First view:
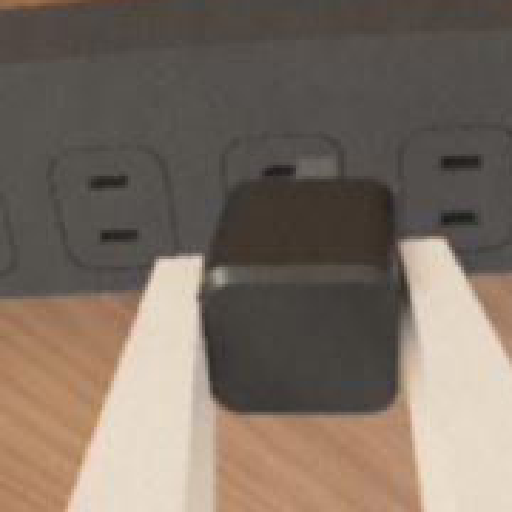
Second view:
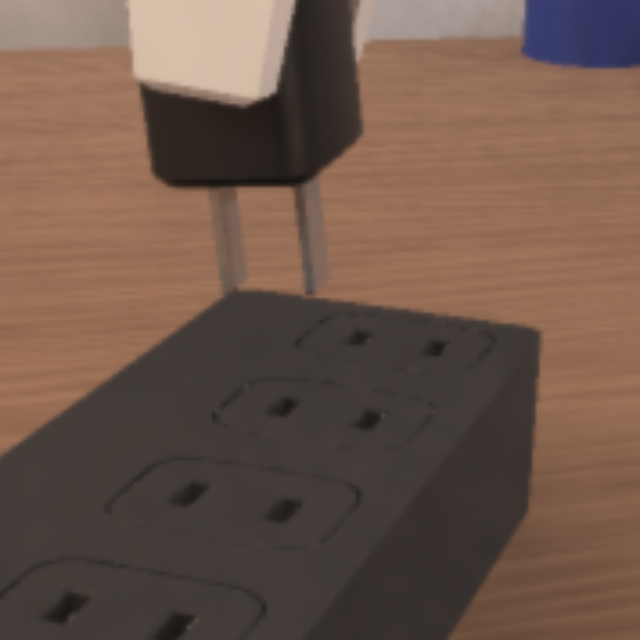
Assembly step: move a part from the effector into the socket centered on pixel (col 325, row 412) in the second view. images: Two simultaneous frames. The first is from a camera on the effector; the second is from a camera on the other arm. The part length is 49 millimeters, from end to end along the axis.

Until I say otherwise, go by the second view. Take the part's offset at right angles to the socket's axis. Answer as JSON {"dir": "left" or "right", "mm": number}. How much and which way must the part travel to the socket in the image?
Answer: {"dir": "right", "mm": 7.4}
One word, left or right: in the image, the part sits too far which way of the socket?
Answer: left
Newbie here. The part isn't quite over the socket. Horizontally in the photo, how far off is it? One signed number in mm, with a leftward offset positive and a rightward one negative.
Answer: +7.4 mm
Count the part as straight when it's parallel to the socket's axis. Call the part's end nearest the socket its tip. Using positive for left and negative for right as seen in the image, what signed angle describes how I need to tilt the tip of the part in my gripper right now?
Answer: 8°
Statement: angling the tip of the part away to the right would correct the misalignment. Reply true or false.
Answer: false
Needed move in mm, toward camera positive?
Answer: 9.6 mm
